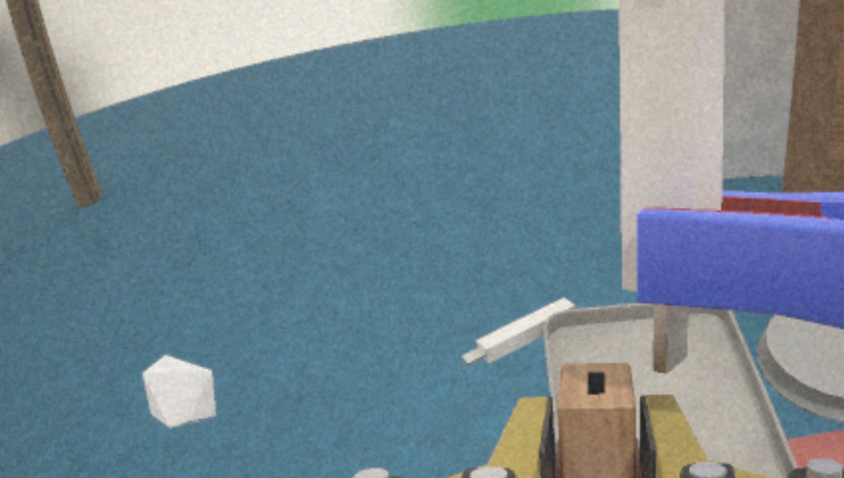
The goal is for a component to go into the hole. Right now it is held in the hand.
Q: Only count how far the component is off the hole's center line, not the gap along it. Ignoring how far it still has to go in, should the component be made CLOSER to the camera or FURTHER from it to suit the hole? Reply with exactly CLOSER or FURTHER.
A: CLOSER
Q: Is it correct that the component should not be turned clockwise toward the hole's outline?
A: Yes
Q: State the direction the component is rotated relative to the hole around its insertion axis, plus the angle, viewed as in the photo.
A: clockwise, 29°
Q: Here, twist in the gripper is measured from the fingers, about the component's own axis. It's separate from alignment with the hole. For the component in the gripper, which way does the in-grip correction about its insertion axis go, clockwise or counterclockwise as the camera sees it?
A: counterclockwise
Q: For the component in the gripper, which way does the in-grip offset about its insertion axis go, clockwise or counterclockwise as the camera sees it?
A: clockwise
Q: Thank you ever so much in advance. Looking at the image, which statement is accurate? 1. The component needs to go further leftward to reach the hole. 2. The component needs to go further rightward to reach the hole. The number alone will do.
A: 1
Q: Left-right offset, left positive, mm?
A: -12.3 mm
